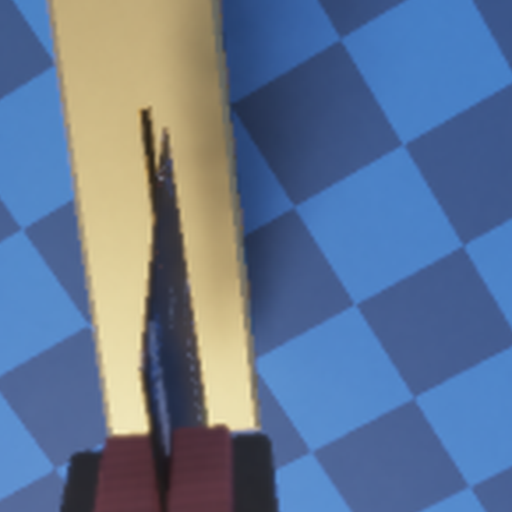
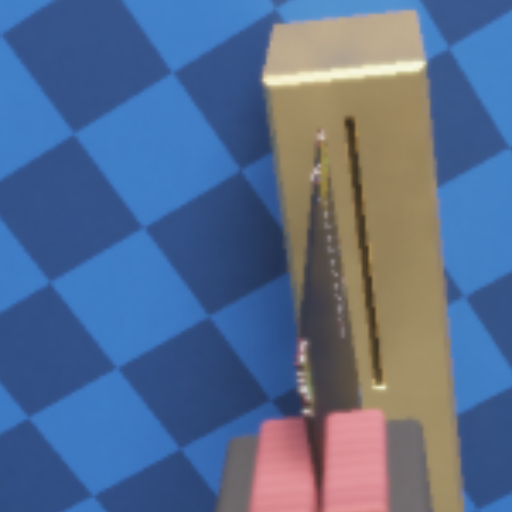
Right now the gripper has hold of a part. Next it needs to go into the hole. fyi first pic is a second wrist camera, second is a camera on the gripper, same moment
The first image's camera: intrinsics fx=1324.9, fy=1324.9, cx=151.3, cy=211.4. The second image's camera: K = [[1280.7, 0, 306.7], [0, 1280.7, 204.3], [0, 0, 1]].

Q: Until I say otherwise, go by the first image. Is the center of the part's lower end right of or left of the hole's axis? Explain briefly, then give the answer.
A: Leading end at (186, 276), hole at (162, 257)
Gap along the axis ≈ 6.9 mm
Pushed straight in, it lands at (186, 262)
Its miss has a component of 24.7 px right
Scale that way ≈ 5.65 px/mm
Offset = 24.7 / 5.65 = 4.4 mm
Answer: Right
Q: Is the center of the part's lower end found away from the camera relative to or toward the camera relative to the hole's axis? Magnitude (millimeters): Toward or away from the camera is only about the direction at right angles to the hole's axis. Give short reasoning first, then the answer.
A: The first image: leading end at (186, 276), hole at (162, 257)
The second image: leading end at (340, 270), hole at (364, 259)
Let g be the gap along the axis, d the offset away from the first image's camera, and s the offset to the right in the first image
s ≈ 4.4 mm
In the first image it looks 2.9 mm out along the axis: 0.35 g + 0.93 d - 0.02 s = 2.9
In the second image it looks 2.0 mm out along the axis: 0.43 g - 0.9 d - 0.09 s = 2.0
Solving: g = 6.9 mm, d = 0.6 mm
Answer: Away, 0.6 mm
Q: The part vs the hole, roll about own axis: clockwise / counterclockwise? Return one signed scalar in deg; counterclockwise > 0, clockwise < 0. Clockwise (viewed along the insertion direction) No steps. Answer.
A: 1
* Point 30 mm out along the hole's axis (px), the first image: (155, 325)
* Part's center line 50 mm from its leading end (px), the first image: (181, 422)
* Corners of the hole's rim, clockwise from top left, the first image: (140, 112), (149, 111), (183, 392), (174, 392)
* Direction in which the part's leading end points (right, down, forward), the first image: [0.04, -0.35, 0.93]
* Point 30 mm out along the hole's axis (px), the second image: (366, 338)
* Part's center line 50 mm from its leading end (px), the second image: (336, 412)
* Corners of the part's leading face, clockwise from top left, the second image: (318, 135), (324, 134), (361, 396), (356, 396)
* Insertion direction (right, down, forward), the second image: [0.03, -0.39, 0.92]
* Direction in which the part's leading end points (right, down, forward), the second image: [0.04, -0.35, 0.93]
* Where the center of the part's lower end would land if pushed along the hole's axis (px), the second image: (341, 254)
